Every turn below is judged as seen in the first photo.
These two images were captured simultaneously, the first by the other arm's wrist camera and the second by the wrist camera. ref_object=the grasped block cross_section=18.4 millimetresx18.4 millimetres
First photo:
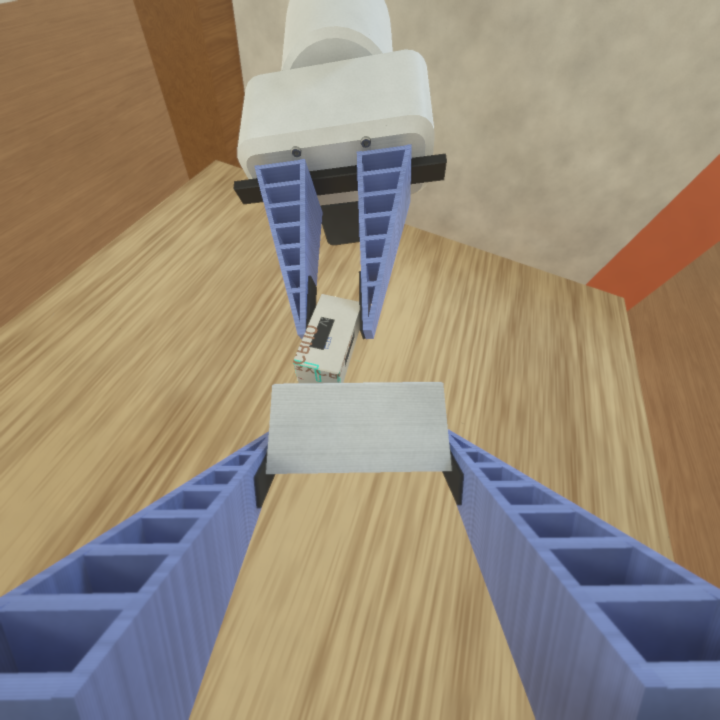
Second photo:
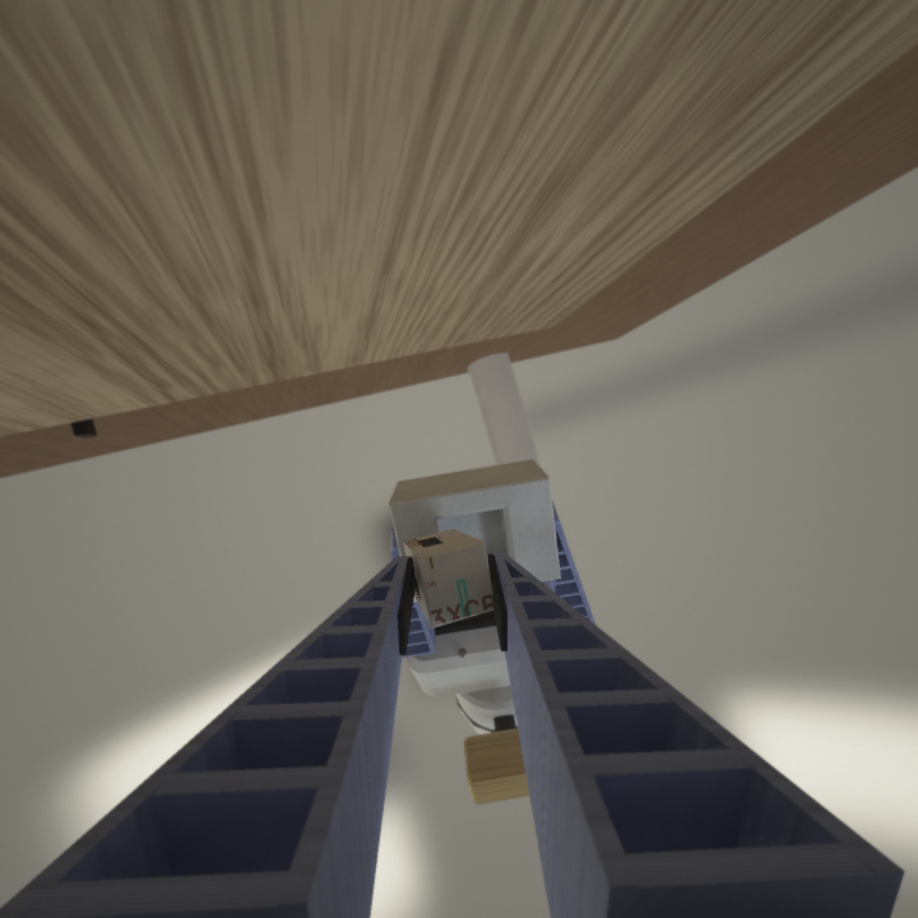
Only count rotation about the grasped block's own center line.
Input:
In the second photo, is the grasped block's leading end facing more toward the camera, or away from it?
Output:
away
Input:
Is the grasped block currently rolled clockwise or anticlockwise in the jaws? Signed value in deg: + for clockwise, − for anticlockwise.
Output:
+10
